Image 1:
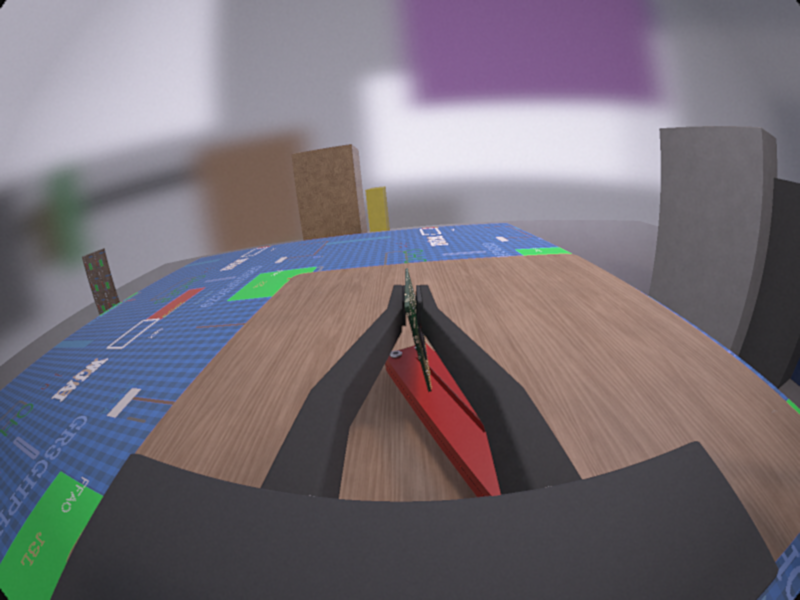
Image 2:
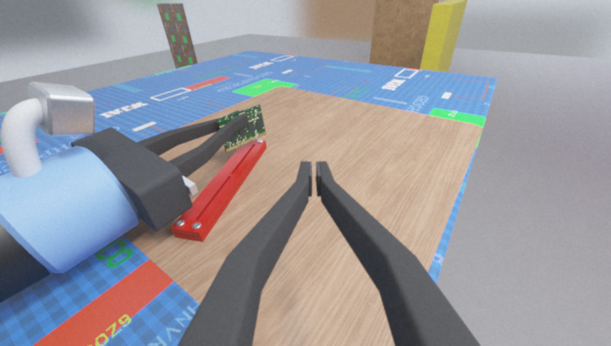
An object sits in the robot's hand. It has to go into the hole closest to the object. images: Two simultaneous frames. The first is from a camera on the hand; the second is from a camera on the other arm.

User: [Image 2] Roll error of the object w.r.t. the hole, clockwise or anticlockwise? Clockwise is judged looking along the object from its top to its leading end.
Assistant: clockwise
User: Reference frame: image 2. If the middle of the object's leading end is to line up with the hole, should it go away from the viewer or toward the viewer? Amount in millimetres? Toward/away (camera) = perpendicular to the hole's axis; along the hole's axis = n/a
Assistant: toward, 16.5 mm
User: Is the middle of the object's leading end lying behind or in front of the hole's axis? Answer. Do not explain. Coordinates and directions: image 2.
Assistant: behind
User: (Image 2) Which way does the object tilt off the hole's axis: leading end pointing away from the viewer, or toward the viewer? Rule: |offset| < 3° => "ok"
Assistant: toward
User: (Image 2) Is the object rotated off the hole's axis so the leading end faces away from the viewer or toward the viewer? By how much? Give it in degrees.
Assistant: toward, 10°
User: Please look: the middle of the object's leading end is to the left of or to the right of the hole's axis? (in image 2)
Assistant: right
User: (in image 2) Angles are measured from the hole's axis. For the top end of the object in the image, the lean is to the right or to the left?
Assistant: left
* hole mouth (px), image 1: (446, 388)
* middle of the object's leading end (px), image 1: (425, 355)
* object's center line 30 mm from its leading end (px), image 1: (410, 299)
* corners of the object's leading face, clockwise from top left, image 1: (421, 330), (424, 330), (431, 390), (427, 391)
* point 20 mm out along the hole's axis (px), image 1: (446, 352)
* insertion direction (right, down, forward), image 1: [0.09, 0.92, 0.37]
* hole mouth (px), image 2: (244, 157)
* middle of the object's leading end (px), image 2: (247, 142)
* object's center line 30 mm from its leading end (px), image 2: (241, 117)
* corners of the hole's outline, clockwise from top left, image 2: (253, 144), (255, 144), (232, 173), (230, 173)
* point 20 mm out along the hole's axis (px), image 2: (241, 142)
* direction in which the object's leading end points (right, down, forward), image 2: [0.13, 0.89, 0.43]
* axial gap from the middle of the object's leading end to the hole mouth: 9.5 mm
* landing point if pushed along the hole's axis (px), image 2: (248, 149)
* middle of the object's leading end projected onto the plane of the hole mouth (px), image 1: (426, 370)
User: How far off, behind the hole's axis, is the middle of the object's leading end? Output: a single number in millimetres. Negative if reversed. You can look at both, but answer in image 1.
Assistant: 15.1
